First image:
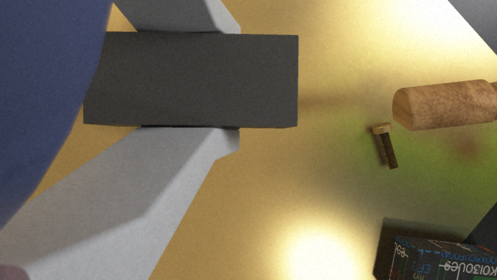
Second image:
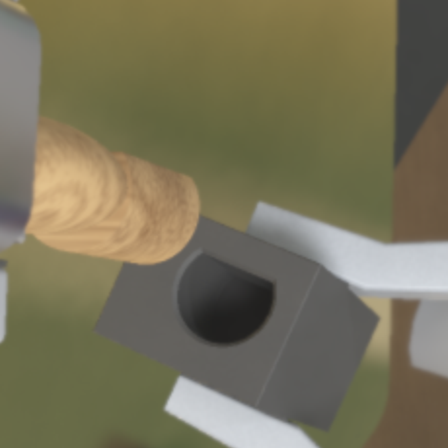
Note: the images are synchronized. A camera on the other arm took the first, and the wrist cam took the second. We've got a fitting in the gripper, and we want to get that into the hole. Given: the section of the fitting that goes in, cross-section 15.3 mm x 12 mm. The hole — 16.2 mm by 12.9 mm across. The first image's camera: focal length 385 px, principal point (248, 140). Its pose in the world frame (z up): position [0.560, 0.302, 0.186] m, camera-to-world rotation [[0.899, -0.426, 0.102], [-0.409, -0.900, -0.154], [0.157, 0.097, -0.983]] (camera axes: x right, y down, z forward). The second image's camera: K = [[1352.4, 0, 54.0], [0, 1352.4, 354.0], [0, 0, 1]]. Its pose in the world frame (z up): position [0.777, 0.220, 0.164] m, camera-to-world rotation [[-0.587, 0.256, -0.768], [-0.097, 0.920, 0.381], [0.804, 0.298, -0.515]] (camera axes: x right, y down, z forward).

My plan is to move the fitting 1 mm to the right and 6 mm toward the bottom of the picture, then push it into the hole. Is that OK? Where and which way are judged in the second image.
Not yet. Tilt the fitting's tail end 2.5° to the right and 6.7° toward the top of the picture, pivoting on its leading end. Twist it 20.2° clockwise, as seen from its tail end. Then make that move, and push it straight in.
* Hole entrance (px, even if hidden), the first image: (291, 93)
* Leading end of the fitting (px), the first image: (401, 112)
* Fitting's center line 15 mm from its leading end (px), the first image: (447, 106)
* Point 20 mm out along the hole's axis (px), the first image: (356, 94)
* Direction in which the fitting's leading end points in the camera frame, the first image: [-0.99, 0.11, -0.02]
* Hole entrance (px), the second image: (223, 293)
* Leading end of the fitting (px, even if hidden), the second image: (149, 209)
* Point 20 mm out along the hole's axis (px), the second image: (187, 271)
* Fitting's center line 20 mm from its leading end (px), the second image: (92, 193)
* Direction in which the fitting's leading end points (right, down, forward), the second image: [0.42, 0.00, 0.91]
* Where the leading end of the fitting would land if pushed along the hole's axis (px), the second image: (218, 257)
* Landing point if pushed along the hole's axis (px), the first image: (289, 110)

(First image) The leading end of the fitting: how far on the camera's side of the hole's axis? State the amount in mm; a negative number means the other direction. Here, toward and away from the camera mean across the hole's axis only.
-3

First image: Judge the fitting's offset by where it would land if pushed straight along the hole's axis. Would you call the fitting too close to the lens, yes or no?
No
